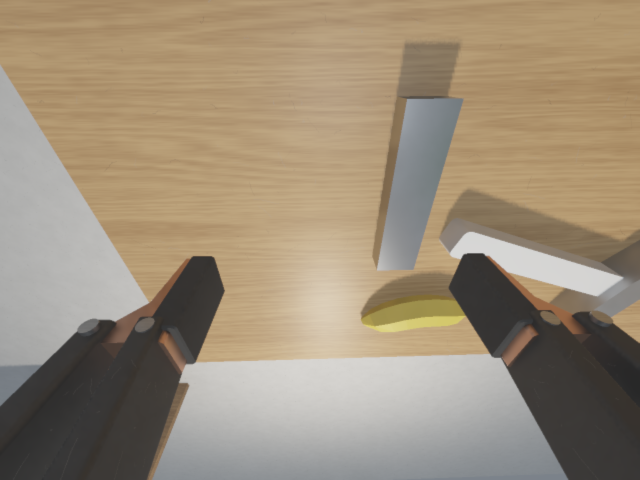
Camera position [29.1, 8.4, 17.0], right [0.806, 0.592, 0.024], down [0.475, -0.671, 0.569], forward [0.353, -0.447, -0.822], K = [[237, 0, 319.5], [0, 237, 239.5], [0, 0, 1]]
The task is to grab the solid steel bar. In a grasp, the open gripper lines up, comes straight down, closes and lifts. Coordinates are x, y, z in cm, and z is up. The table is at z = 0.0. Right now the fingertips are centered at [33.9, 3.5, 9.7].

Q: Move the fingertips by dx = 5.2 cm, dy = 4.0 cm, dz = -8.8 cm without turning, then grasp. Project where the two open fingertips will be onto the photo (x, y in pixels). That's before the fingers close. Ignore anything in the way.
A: [351, 187] and [484, 187]

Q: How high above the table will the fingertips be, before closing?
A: 0.8 cm

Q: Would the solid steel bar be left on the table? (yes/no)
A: no

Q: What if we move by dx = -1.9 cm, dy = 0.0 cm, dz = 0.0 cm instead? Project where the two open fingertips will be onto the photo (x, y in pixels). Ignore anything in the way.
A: [172, 253] and [424, 250]

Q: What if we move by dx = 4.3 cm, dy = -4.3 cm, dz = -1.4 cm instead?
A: [266, 330] and [426, 328]

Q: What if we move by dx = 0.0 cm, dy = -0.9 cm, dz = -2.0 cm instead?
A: [226, 257] and [421, 255]

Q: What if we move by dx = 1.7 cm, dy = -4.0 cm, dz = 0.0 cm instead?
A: [221, 336] and [409, 332]
